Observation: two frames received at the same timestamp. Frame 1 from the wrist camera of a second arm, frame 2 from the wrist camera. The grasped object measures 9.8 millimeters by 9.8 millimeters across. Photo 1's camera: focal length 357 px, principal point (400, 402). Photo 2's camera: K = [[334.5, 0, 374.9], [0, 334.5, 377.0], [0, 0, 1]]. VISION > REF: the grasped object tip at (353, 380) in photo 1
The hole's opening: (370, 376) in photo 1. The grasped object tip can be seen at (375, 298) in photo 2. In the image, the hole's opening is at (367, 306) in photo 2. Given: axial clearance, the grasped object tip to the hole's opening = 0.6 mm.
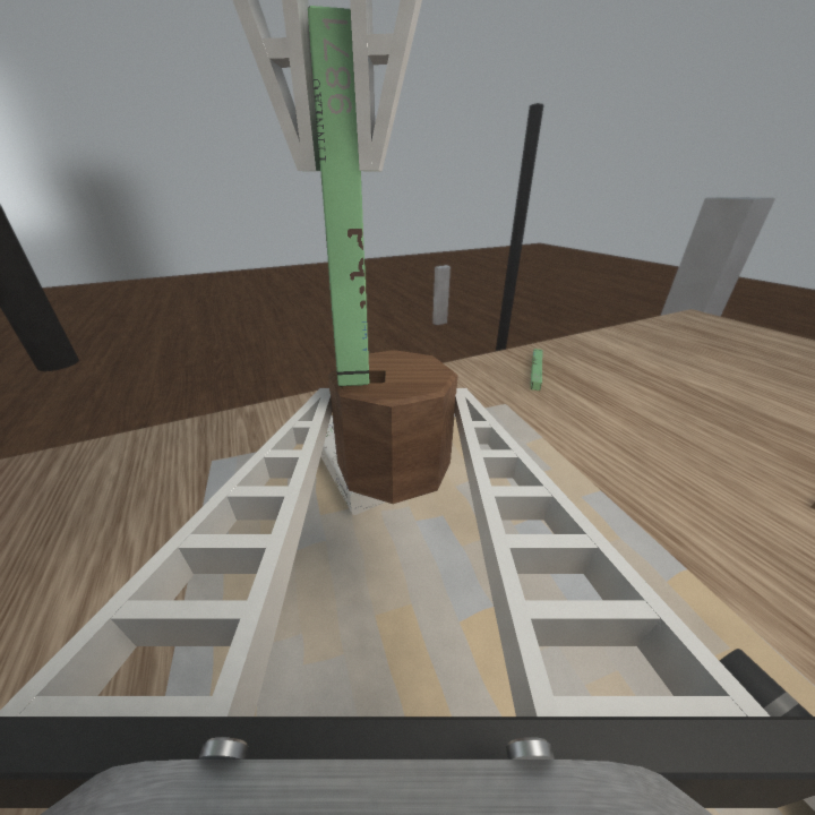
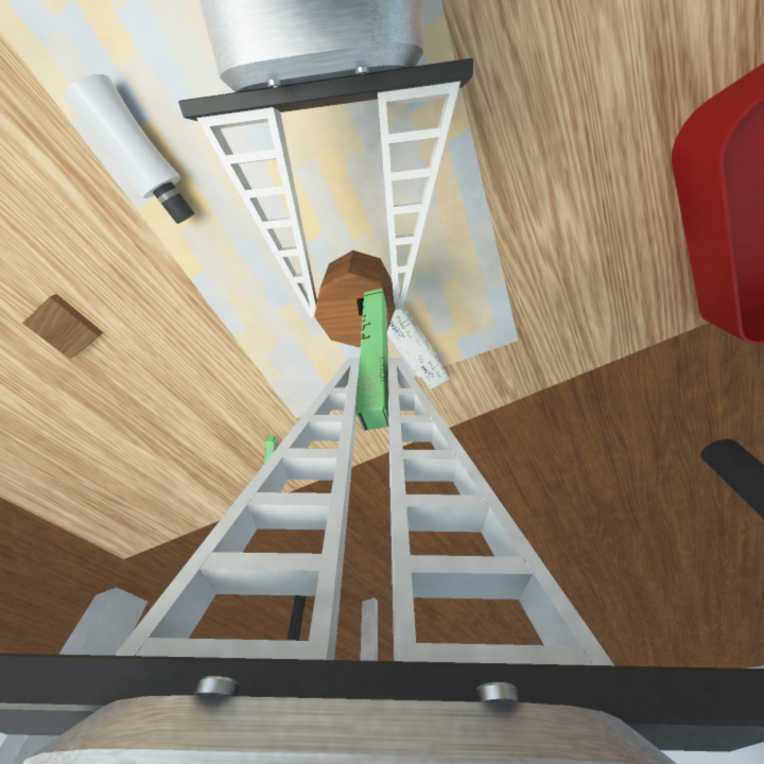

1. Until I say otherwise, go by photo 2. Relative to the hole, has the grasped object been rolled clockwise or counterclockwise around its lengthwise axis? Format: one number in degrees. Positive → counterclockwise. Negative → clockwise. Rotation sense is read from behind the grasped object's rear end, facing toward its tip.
8
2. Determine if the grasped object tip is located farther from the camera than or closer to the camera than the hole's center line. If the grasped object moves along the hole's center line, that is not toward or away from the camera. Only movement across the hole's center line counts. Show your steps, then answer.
Photo 2: tip at (375, 298), hole at (367, 306)
Photo 1: tip at (353, 380), hole at (370, 376)
Let g be the gap along the axis, d the offset away from photo 2's camera, and s the offset to the right in photo 2
s ≈ 4.2 mm
In photo 2 it looks -4.7 mm out along the axis: 0.43 g + 0.9 d - 0.02 s = -4.7
In photo 1 it looks -1.2 mm out along the axis: 0.91 g + 0.4 d + 0.1 s = -1.2
Solving: g = 0.6 mm, d = -5.4 mm
Answer: Closer
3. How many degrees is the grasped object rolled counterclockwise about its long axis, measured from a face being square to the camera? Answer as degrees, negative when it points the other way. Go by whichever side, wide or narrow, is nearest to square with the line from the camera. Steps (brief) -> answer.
Across its tip, its midline runs from (367, 300) to (383, 296)
Square to the camera, that would run from (367, 298) to (383, 298)
So it's rolled about 15° counterclockwise
Answer: 15
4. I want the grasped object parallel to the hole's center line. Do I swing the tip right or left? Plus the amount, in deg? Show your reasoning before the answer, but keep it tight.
Tip at (375, 298)
50 mm back along its center line: (374, 354)
If it were straight, that would be at (373, 349)
The difference has a component of 1.0 px right
At about 2.42 px/mm, that's 1.0 / 2.42 = 0.4 mm
Its rear end leans asin(0.4 / 50) = 0° that way
Answer: 0°
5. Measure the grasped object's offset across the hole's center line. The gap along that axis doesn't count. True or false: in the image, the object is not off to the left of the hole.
True
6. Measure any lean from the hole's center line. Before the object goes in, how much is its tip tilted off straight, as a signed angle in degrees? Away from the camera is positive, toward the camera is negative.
-3°
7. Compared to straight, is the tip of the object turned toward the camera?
Yes
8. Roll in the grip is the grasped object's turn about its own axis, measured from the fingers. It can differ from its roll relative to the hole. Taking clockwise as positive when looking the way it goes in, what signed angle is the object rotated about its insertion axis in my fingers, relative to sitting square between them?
-14°
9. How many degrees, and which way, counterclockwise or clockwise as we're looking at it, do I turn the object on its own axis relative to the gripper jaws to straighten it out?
14 degrees clockwise
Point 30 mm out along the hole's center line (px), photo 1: (366, 284)
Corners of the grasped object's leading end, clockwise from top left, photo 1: (340, 376), (366, 374), (367, 384), (339, 386)
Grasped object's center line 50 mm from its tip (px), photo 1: (343, 205)
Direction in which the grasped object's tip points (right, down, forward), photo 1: [0.00, 0.90, 0.43]
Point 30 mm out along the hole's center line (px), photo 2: (365, 334)
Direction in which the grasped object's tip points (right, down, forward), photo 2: [0.01, -0.65, 0.76]
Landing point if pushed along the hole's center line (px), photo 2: (375, 297)
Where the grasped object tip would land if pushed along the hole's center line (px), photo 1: (353, 382)
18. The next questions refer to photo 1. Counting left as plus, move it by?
-5.5 mm
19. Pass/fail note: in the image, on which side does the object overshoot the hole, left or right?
Left
